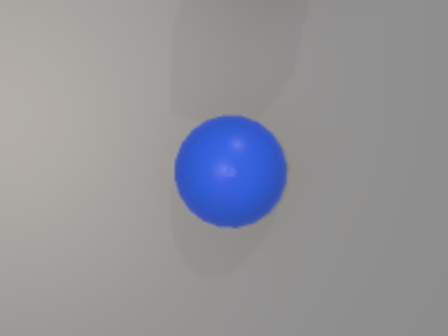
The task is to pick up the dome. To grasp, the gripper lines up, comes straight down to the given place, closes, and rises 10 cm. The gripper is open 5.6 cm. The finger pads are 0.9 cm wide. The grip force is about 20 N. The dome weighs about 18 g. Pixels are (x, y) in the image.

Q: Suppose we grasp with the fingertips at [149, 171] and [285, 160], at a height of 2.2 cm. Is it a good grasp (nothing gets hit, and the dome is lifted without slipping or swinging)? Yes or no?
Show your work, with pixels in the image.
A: Way in: clear.
The fingers overlap it by 0.2 cm from their tips.
They meet a corner or a slope.
That's too steep for friction to hold.
Answer: No
